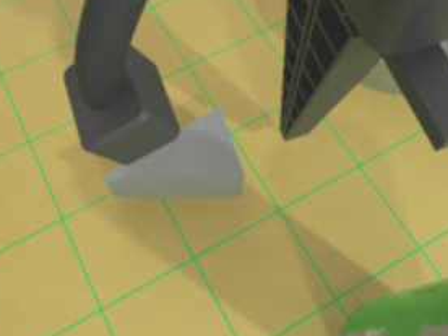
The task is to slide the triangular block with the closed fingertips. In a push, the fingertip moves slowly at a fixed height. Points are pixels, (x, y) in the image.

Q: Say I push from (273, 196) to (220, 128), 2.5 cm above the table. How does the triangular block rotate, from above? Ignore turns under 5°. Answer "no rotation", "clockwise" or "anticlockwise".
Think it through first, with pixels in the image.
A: In the image, it goes mostly up.
The center of mass is at (191, 164). Projected to the push's height, it's at (190, 159).
The push's line passes right of the center of mass.
Pushing up, right of the center of mass, turns it counterclockwise.
Answer: anticlockwise
